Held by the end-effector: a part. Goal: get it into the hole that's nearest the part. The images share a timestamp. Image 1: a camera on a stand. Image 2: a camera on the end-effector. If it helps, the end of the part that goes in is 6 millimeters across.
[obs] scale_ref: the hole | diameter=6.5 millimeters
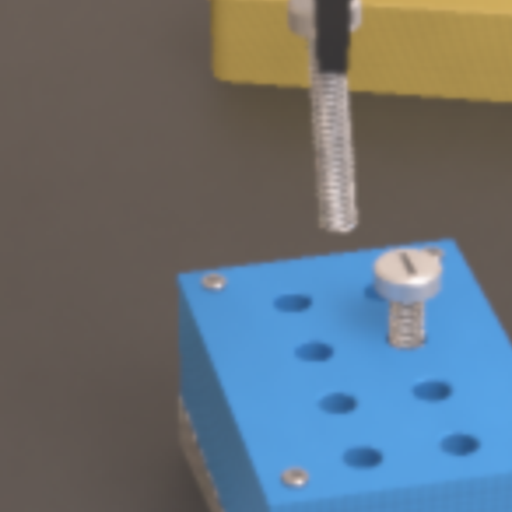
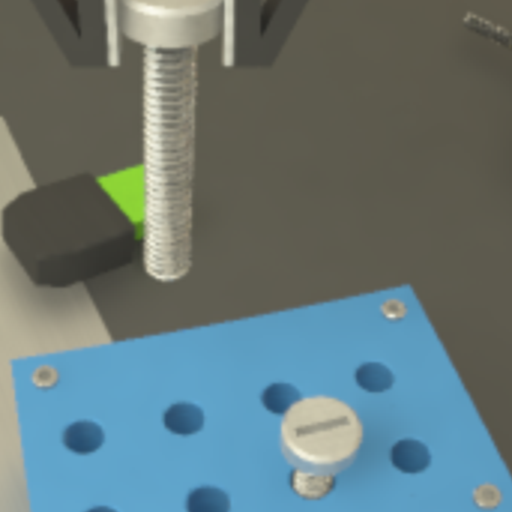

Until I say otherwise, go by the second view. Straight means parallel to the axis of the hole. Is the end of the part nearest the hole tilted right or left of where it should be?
left
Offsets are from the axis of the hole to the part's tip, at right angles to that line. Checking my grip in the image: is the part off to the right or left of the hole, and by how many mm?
Left, 2 mm
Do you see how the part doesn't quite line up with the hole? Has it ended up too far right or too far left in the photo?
It's ended up too far left.
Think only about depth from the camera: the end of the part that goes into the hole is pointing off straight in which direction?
Toward the camera
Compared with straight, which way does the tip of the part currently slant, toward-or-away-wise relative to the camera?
Toward the camera
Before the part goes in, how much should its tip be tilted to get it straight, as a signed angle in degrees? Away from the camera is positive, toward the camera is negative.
+3.5°
